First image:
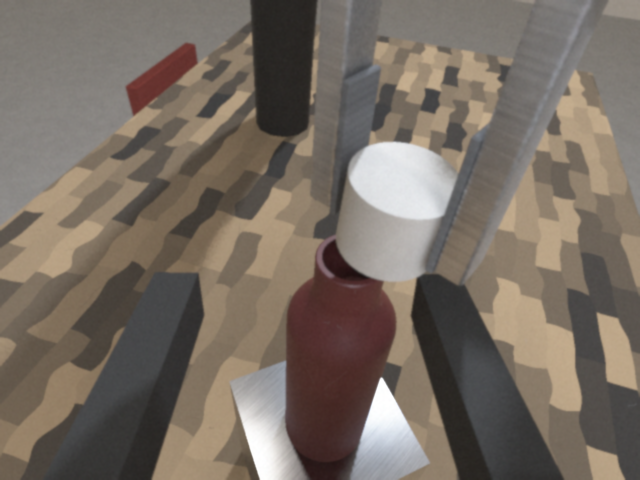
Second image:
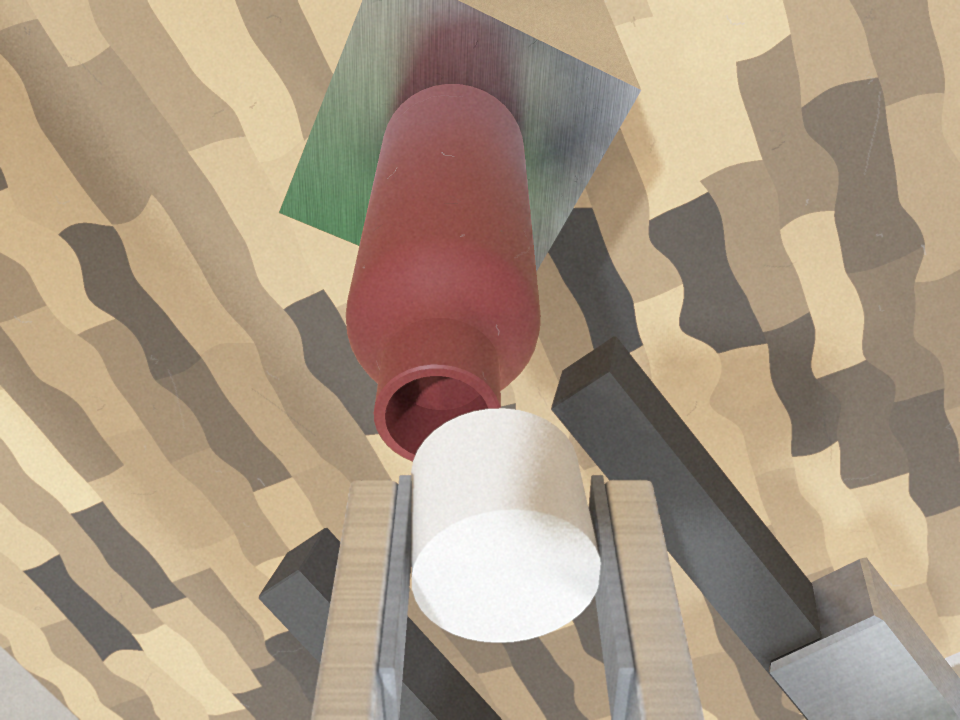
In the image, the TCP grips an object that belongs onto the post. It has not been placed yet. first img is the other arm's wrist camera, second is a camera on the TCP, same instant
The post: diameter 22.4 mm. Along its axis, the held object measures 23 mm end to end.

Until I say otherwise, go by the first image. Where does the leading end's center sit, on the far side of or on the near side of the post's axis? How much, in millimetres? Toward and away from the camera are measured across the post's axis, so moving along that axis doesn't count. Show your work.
The first image: leading end at [385, 241], post at [351, 257]
The second image: leading end at [494, 474], post at [437, 418]
Let g be the gap along the axis, d the offset away from the first image's camera, and s the offset to the right in the first image
s ≈ 8.6 mm
In the first image it looks 5.9 mm out along the axis: 0.68 g + 0.73 d - 0.03 s = 5.9
In the second image it looks 8.4 mm out along the axis: 0.61 g - 0.67 d - 0.42 s = 8.4
Solving: g = 14.3 mm, d = -4.9 mm
So: near side, 4.9 mm
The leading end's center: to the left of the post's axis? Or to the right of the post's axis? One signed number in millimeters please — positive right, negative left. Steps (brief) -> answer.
Leading end at [385, 241], post at [351, 257]
Gap along the axis ≈ 14.3 mm
Pushed straight on, it lands at [377, 275]
Its miss has a component of 28.6 px right
Scale that way ≈ 3.34 px/mm
Offset = 28.6 / 3.34 = 8.6 mm
So: 8.6
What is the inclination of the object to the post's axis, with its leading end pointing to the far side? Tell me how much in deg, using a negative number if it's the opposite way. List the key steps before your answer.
Leading end at [385, 241]
20 mm back along its center line: [403, 186]
If it were straight, that would be at [399, 183]
The difference has a component of 2.1 px to the near side
At about 2.53 px/mm, that's 2.1 / 2.53 = 0.8 mm
Its back end leans asin(0.8 / 20) = 2° that way, so its leading end points to the far side
So: 2
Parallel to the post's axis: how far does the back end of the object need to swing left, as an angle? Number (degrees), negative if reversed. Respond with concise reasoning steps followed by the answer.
Leading end at [385, 241]
20 mm back along its center line: [403, 186]
If it were straight, that would be at [399, 183]
The difference has a component of 4.2 px right
At about 4.22 px/mm, that's 4.2 / 4.22 = 1.0 mm
Its back end leans asin(1.0 / 20) = 3° that way, so its leading end points left
So: 3
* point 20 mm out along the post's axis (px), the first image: [359, 208]
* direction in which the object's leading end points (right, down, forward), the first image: [-0.10, 0.66, 0.74]
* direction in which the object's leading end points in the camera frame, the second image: [-0.06, -0.57, 0.82]
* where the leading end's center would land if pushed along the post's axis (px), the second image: [493, 420]
